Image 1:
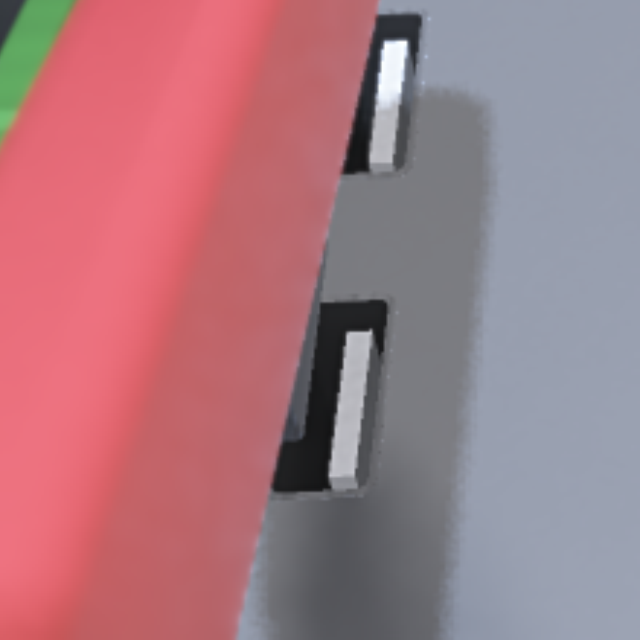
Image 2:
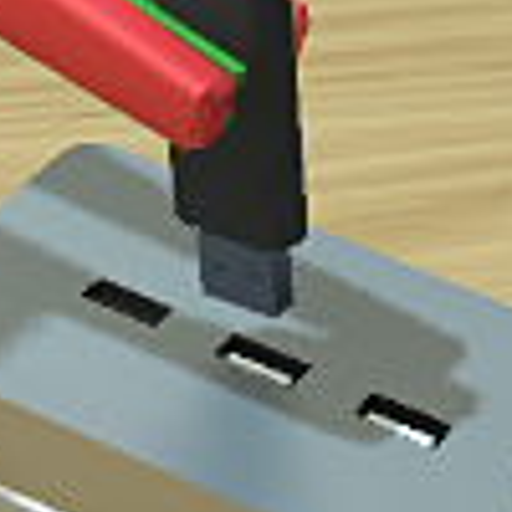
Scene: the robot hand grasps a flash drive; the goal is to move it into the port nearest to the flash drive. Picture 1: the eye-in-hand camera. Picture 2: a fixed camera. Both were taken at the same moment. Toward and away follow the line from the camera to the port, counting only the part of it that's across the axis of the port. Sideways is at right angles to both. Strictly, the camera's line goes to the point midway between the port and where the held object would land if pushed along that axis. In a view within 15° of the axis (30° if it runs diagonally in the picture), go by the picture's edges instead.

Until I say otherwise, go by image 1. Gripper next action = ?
Tilt the flash drive's rear end 5.2° away from the viewer, pivoting on its tip. Move the flash drive 2.0 mm to the right and 2.6 mm away from the viewer. Then push it straight in.
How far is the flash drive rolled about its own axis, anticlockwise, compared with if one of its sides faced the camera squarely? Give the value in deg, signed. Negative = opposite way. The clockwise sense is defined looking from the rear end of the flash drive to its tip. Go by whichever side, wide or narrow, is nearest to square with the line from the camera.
-23.7
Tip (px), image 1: [272, 342]
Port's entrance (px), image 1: [331, 394]
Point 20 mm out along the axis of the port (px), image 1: [254, 141]
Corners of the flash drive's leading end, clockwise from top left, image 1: [243, 245], [329, 241], [303, 443], [212, 447]
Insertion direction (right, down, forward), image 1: [0.04, 0.71, 0.70]
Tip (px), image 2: [248, 298]
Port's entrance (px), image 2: [262, 360]
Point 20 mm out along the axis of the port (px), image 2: [264, 242]
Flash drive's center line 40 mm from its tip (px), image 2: [225, 42]
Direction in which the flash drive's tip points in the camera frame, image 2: [0.04, 0.82, 0.56]
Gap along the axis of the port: 8.5 mm
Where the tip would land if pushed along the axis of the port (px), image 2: [247, 347]
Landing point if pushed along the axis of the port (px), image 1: [304, 443]
